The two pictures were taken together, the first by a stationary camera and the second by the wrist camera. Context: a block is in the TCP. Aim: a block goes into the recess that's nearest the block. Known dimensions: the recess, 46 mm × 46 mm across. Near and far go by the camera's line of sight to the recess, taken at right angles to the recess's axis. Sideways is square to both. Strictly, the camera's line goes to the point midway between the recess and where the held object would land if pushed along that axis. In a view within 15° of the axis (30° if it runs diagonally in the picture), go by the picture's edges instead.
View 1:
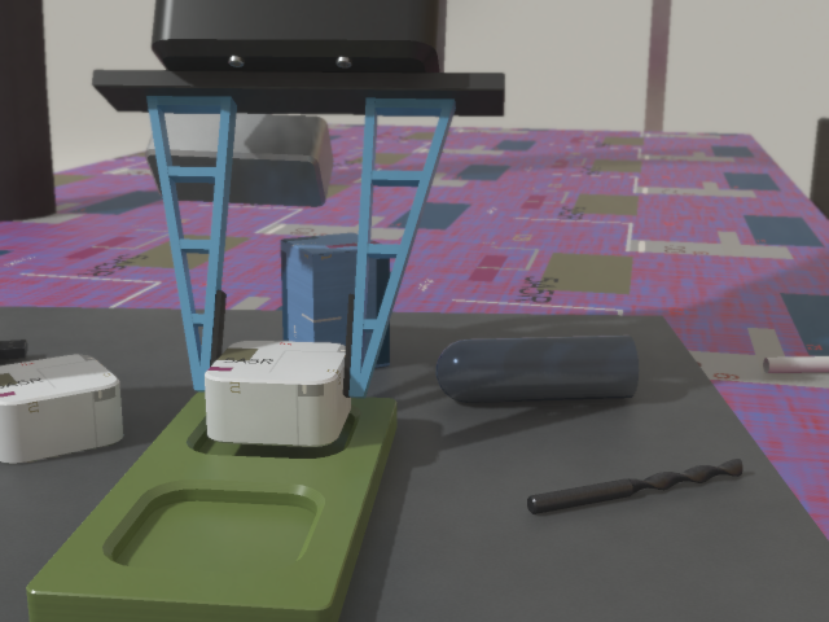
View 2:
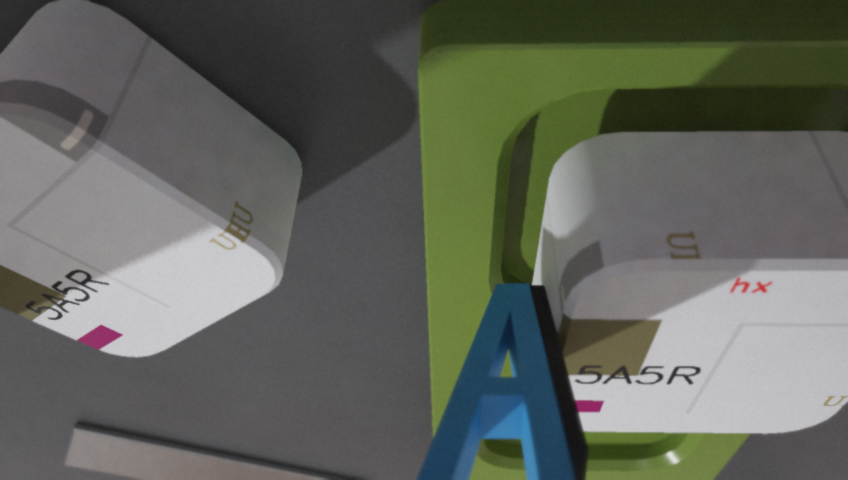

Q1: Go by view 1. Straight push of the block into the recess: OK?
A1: Yes. It's lined up and straight, so push it straight in.

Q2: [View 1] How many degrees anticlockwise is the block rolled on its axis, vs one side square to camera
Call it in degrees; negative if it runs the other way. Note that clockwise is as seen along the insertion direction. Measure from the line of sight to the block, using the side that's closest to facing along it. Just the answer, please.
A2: -13

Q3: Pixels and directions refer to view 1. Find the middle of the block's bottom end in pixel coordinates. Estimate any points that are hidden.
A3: (281, 422)

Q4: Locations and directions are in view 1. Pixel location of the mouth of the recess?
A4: (277, 426)

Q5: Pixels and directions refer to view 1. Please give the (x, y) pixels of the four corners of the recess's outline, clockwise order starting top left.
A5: (225, 398), (359, 404), (336, 457), (184, 450)

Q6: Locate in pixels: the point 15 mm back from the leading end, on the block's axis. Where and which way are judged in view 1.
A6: (280, 376)

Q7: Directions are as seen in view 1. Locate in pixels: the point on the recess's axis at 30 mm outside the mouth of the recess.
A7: (274, 334)

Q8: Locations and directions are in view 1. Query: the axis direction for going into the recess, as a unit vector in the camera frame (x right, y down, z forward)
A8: [0.00, 0.96, 0.26]

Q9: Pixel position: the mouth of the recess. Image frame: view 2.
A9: (668, 227)

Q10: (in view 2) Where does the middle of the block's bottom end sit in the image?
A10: (682, 235)

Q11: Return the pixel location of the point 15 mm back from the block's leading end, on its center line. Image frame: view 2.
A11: (708, 326)

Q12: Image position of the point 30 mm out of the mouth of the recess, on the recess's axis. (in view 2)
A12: (722, 426)

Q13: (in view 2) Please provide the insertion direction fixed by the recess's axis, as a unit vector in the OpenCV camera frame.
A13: [0.02, -0.77, 0.63]

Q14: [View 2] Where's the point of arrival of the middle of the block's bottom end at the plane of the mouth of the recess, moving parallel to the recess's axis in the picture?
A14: (680, 227)

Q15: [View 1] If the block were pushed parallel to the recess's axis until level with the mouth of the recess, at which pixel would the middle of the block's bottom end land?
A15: (282, 426)

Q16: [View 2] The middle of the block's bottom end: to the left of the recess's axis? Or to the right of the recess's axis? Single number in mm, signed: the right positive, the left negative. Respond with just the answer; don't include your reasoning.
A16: 1.5

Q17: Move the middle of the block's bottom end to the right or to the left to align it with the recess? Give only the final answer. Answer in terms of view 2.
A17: left
